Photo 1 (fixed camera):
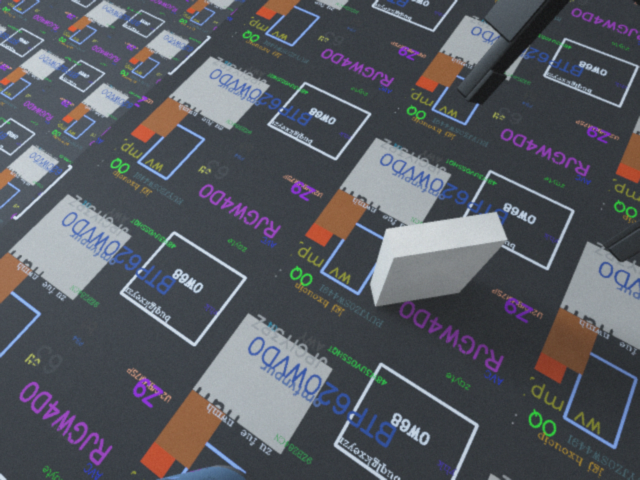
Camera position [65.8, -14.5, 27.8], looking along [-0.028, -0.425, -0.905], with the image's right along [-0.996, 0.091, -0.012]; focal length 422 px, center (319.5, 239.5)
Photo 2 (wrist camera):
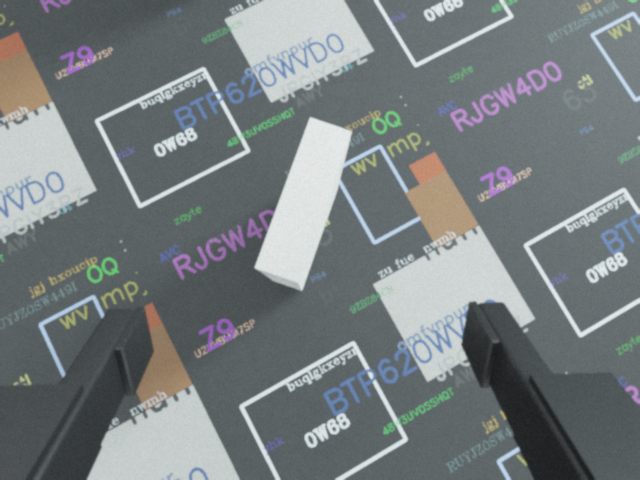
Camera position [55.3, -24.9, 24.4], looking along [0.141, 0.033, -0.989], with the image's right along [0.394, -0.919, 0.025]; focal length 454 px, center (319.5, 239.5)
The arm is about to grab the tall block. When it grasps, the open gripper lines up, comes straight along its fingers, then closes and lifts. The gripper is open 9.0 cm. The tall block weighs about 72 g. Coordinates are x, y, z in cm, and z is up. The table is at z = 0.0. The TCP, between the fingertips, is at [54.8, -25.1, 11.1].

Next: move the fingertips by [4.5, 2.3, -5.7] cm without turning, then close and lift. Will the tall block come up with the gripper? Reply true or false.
true

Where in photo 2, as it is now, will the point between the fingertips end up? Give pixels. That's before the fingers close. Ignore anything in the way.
[301, 200]

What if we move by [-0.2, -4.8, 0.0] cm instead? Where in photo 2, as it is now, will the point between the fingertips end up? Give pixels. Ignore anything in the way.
[462, 401]

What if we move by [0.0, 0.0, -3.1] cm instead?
[308, 322]

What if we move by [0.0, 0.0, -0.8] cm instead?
[308, 325]

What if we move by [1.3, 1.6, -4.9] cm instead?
[286, 274]

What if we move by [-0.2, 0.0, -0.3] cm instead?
[305, 332]

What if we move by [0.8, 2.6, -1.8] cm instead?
[246, 270]

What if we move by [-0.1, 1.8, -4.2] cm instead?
[263, 304]

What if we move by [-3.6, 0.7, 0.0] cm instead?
[231, 438]
